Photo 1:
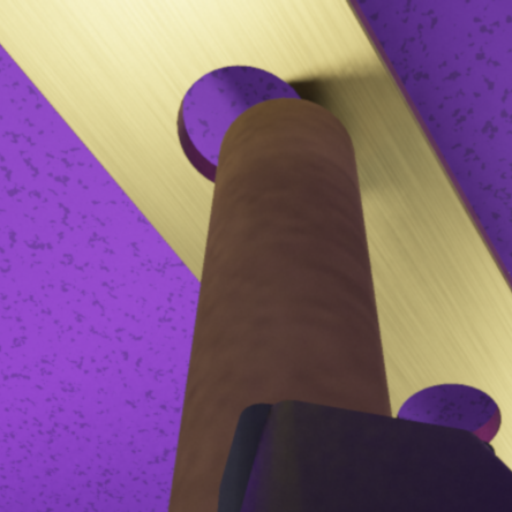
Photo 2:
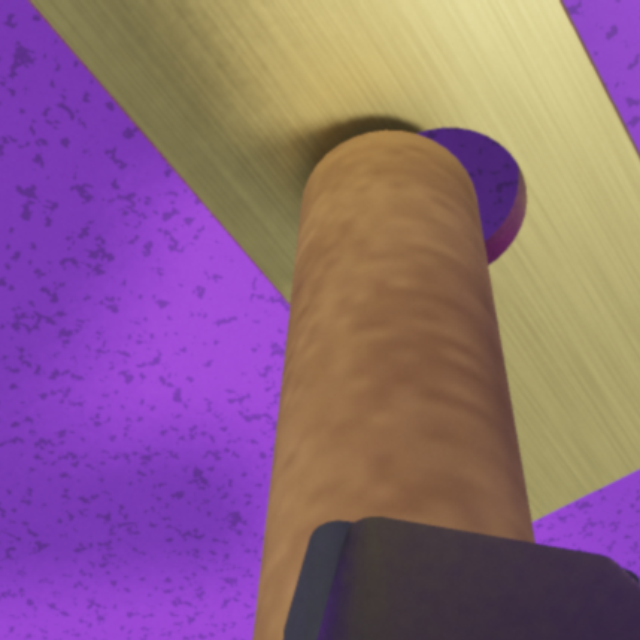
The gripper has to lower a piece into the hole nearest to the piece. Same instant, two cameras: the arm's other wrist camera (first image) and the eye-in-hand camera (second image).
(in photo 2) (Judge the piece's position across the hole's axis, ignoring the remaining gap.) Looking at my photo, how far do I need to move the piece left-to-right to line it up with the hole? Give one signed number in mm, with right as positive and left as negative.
+6.0 mm
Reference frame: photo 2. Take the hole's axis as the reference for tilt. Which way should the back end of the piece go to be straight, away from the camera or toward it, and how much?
Away from the camera, 2 degrees.
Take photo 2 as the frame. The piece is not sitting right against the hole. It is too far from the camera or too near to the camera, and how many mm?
Too near to the camera, by 3.7 mm.
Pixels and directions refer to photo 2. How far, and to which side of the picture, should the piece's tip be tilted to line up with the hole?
4° to the left
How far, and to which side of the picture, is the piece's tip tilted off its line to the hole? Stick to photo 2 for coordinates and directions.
4° to the right
